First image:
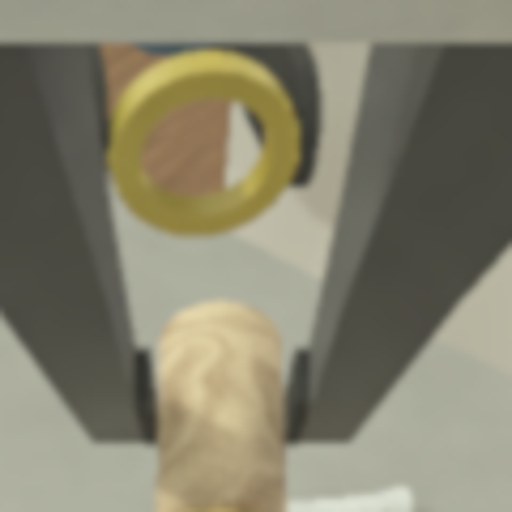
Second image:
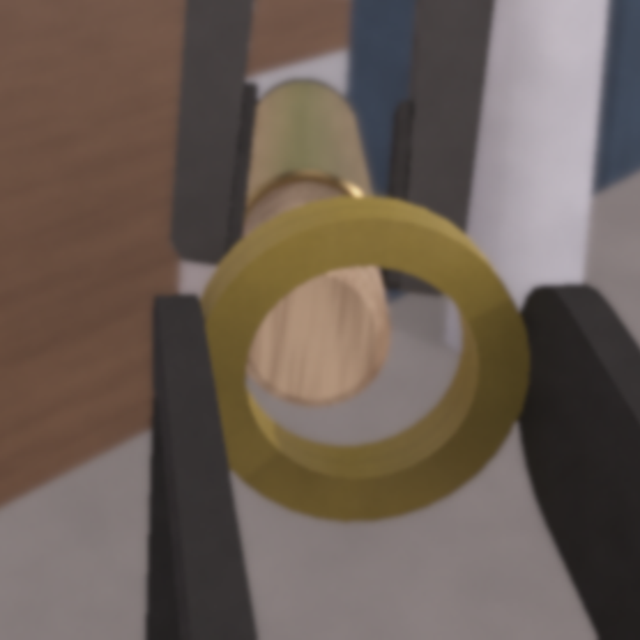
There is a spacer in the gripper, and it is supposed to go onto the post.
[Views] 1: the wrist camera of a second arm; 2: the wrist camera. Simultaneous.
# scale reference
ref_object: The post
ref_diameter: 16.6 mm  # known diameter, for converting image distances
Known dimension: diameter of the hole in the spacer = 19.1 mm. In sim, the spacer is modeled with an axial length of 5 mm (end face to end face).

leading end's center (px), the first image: (206, 159)
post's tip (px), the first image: (220, 335)
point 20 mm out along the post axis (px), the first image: (220, 232)
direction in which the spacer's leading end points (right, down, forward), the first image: [0.17, 0.77, -0.62]
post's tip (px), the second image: (310, 335)
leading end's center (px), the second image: (350, 344)
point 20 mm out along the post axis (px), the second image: (313, 413)
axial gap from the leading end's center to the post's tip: 25.5 mm
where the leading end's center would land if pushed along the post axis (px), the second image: (339, 257)
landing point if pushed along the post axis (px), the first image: (205, 291)

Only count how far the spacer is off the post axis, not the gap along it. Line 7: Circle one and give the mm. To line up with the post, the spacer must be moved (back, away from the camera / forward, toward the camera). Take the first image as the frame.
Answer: Back, away from the camera, 8.8 mm

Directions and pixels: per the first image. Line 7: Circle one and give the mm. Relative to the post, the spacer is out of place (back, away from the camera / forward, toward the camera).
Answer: Forward, toward the camera, 8.8 mm

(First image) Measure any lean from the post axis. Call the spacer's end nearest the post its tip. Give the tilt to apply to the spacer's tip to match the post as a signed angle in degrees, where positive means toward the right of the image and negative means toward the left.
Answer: -10°

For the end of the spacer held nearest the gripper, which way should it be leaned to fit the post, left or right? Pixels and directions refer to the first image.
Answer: right

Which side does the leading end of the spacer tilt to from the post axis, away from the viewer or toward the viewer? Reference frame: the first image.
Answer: toward
